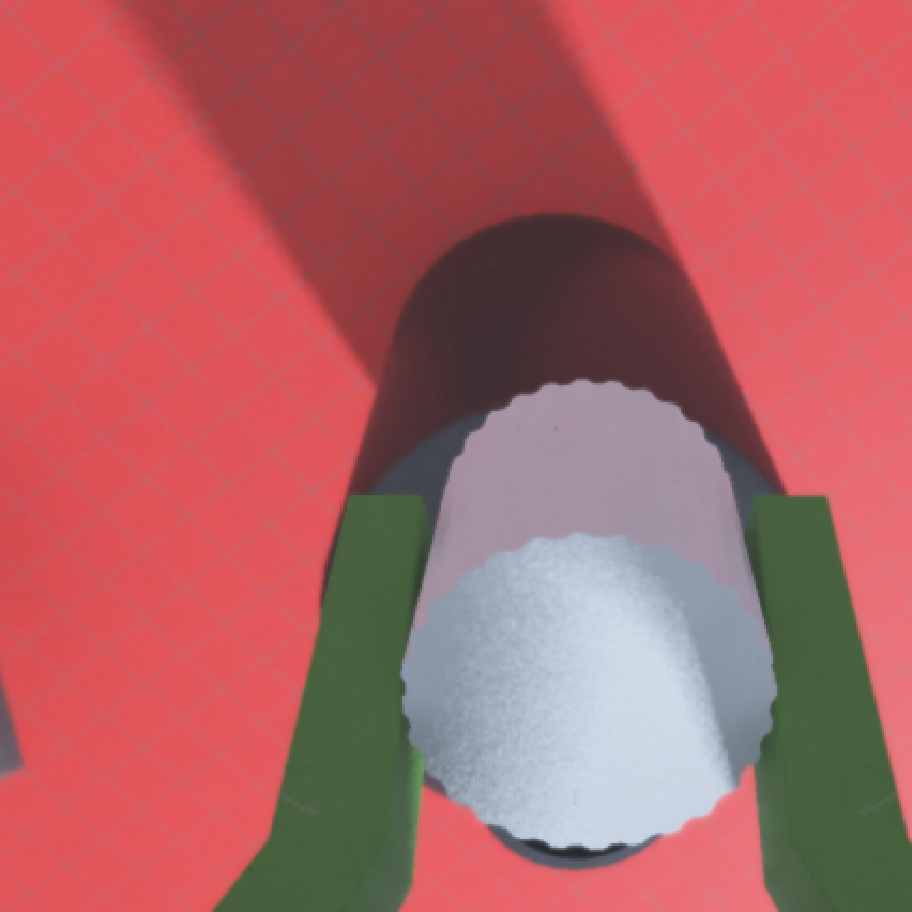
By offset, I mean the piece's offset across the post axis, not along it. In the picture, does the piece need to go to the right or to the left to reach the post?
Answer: It needs to go to the left.

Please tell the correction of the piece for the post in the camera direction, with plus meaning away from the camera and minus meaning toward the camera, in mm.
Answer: +32.2 mm

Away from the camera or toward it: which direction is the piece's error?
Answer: Toward the camera.

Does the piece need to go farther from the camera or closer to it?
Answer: Farther from the camera, by 32.2 mm.

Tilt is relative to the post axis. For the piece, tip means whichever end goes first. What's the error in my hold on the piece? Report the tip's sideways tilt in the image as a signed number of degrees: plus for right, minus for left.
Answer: 3°

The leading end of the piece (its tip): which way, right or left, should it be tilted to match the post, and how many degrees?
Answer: Left, 3°

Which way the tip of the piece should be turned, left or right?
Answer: It should be turned to the left.
